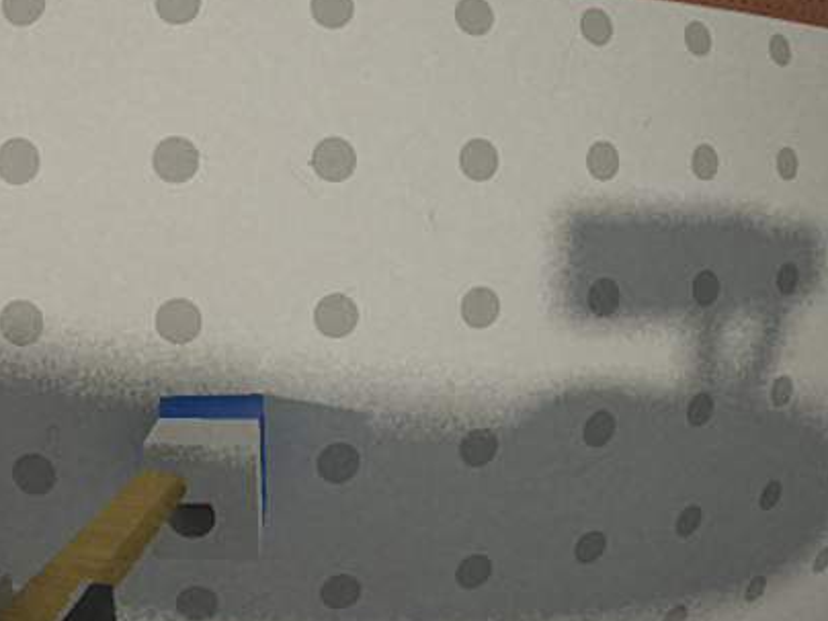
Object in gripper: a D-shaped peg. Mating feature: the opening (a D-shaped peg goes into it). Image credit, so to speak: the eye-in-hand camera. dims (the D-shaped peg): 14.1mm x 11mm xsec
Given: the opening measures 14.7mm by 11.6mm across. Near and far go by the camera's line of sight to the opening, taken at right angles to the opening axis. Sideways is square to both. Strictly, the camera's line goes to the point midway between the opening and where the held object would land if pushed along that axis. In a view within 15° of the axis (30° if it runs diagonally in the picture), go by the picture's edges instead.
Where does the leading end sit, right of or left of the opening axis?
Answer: Left
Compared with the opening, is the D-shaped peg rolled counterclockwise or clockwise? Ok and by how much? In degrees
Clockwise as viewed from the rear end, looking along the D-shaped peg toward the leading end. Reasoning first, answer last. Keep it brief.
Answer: Across its leading end, its midline runs from [136, 482] to [186, 486]
Matched to the opening, that would run from [136, 482] to [186, 486]
So it's rolled about 0°
Answer: 0°
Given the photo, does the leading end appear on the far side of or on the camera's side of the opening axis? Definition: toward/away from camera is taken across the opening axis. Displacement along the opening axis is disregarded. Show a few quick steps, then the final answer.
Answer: Leading end at [161, 484], opening at [190, 516]
Gap along the axis ≈ 14.1 mm
Pushed straight in, it lands at [169, 467]
Its miss has a component of 37.9 px towards the camera
Scale that way ≈ 3.06 px/mm
Offset = 37.9 / 3.06 = 12.4 mm
Answer: Camera's side
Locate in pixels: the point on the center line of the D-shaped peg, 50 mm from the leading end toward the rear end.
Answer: [91, 565]
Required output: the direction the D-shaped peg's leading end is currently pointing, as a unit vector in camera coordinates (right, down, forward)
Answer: [0.06, 0.02, 1.00]
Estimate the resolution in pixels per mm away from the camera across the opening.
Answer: 3.0
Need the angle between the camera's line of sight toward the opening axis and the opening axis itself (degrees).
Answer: 25°
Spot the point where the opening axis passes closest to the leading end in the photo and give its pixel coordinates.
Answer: [184, 536]
